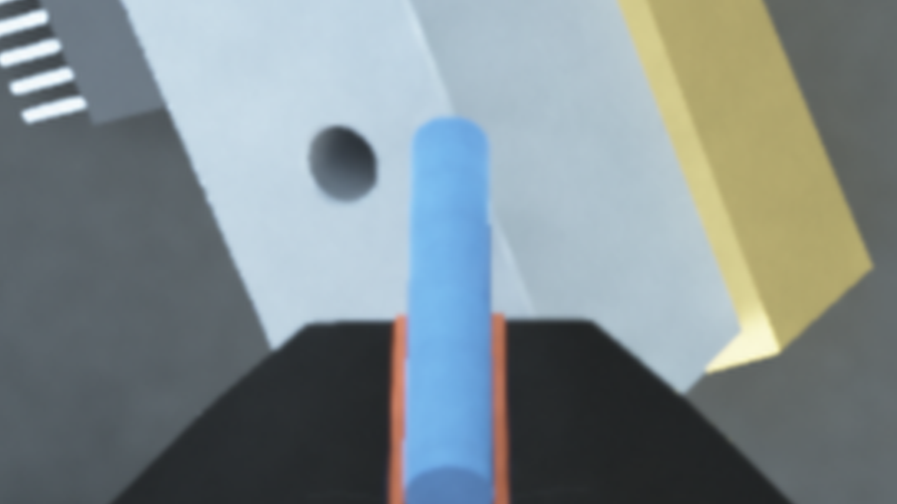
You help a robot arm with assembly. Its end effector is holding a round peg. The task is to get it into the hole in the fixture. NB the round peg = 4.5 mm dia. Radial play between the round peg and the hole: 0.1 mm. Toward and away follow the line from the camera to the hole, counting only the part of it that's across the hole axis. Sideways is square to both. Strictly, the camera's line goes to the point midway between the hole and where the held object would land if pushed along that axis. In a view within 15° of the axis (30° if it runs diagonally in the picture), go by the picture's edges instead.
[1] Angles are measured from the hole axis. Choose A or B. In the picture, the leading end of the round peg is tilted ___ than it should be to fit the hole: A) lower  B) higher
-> B
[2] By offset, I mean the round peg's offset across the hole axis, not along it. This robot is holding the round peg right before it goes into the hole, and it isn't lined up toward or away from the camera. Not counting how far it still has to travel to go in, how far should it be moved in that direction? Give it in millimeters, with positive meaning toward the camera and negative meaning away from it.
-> -9 mm
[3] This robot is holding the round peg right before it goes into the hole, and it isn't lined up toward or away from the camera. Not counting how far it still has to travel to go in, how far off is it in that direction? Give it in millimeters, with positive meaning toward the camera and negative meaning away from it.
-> +9 mm
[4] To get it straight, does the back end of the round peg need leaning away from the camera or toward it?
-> Away from the camera
